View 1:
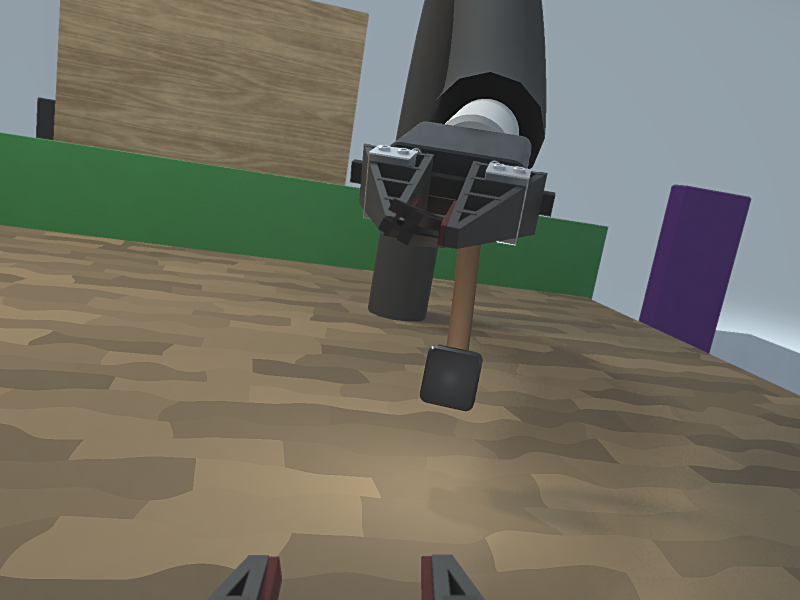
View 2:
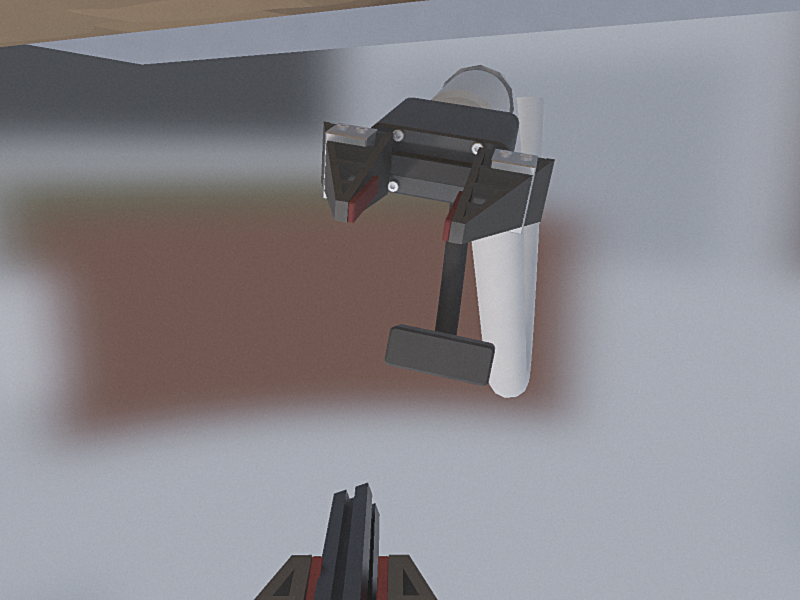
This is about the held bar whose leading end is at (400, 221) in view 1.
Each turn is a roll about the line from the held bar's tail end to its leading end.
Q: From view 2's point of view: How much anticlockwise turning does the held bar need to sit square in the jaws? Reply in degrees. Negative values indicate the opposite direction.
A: -18
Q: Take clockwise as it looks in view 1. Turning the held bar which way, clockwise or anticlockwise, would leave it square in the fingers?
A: anticlockwise
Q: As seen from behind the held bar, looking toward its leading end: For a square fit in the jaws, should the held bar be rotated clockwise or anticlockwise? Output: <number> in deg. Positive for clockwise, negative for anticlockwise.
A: 18
